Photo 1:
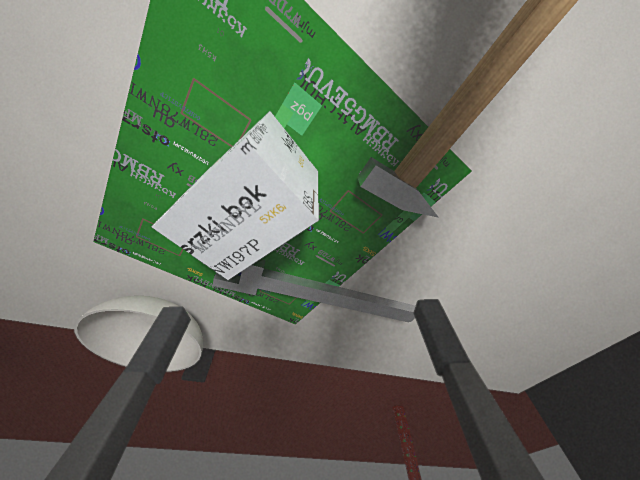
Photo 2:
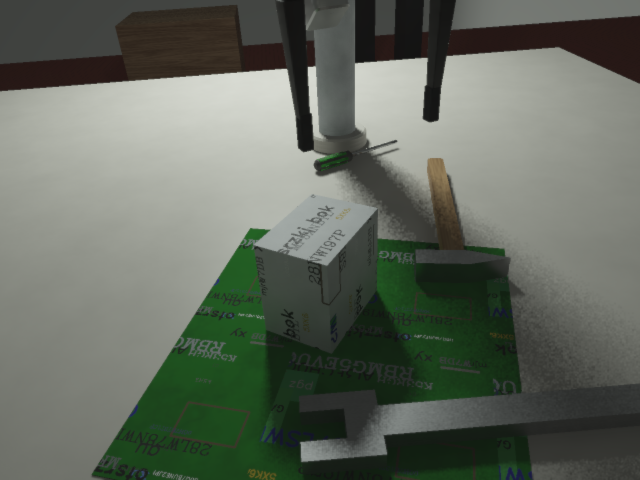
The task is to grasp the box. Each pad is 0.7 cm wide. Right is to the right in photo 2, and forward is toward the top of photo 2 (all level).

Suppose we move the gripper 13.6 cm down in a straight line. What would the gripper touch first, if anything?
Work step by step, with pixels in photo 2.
Path of the gripper's tip: (371, 133) to (370, 275)
Height above the table: 15.7 cm to 2.2 cm
After 7.0 cm, a finger hits the box at (313, 226).
Answer: The box
